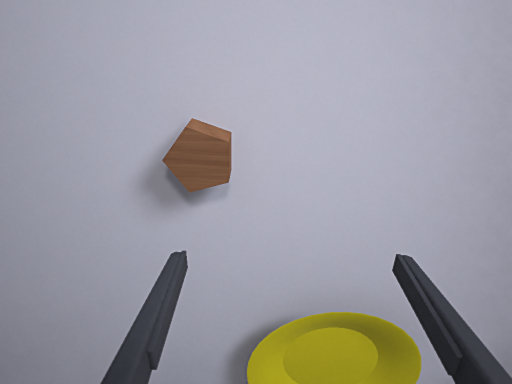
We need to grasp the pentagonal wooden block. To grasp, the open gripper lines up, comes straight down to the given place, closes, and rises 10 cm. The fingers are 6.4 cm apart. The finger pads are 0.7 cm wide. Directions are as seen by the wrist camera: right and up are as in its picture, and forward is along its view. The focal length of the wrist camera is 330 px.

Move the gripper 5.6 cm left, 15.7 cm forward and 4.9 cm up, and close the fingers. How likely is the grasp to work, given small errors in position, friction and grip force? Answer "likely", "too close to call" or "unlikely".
likely

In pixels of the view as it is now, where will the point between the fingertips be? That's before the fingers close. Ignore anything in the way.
(198, 156)

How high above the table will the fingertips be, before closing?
1.4 cm

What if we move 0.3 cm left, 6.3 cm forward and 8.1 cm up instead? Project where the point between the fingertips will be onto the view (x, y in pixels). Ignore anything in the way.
(271, 72)

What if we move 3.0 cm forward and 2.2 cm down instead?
(282, 299)

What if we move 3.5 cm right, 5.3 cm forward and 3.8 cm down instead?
(352, 317)

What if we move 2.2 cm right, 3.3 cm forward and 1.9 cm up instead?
(336, 197)
